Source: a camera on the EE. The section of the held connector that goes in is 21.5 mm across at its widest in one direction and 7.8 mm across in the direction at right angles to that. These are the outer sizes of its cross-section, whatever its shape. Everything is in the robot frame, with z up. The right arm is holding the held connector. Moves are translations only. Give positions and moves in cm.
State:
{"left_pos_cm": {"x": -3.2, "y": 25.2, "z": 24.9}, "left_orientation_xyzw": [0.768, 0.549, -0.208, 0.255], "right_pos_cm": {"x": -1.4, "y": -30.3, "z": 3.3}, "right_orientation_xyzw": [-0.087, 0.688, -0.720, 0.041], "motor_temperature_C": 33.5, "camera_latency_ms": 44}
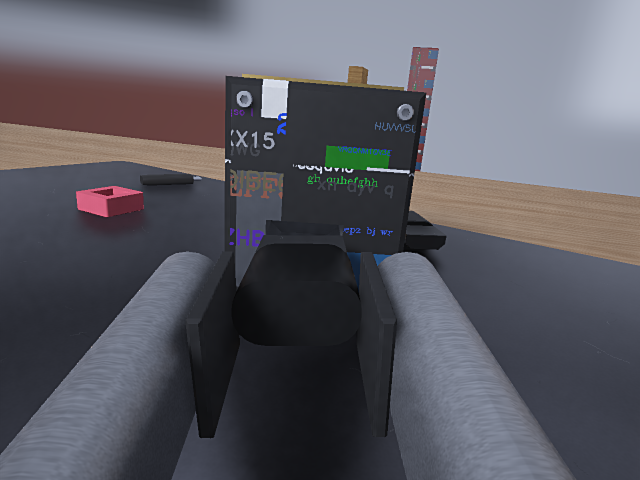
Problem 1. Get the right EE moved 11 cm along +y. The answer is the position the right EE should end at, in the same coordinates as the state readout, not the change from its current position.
{"x": -1.4, "y": -19.3, "z": 3.3}
